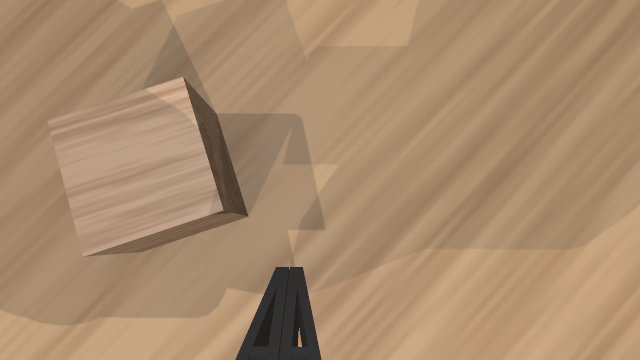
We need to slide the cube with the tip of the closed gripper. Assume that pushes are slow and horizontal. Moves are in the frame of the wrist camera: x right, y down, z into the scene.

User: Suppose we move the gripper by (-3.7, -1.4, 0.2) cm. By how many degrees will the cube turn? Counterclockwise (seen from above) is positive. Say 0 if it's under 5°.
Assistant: -23

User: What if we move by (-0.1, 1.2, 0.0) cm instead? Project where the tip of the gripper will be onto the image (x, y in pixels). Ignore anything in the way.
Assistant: (287, 330)

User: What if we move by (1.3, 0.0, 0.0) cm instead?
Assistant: (336, 286)
